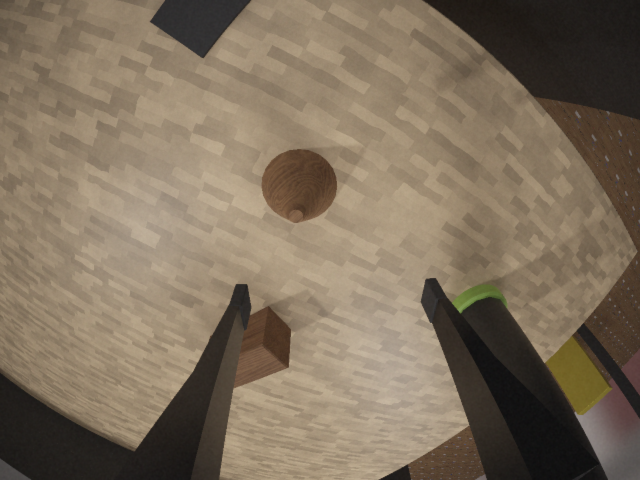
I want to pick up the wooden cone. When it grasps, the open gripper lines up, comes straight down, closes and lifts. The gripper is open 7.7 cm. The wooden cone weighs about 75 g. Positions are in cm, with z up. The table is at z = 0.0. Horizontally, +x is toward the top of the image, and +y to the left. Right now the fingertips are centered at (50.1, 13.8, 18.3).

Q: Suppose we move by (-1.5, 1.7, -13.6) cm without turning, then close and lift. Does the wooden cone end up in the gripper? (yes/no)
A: yes

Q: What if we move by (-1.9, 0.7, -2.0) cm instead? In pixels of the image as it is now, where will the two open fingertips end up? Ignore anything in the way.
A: (247, 301) and (392, 297)

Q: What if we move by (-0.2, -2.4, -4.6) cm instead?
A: (306, 248) and (436, 244)

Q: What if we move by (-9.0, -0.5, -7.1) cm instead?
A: (284, 330) and (381, 326)

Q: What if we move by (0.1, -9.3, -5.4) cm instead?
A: (420, 235) and (519, 233)

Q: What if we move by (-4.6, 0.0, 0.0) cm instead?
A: (261, 362) and (405, 357)

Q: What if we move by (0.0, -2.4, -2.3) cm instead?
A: (304, 267) and (450, 262)

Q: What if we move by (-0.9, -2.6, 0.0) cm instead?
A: (310, 312) and (467, 302)

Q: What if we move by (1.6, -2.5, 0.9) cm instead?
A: (304, 278) and (487, 269)
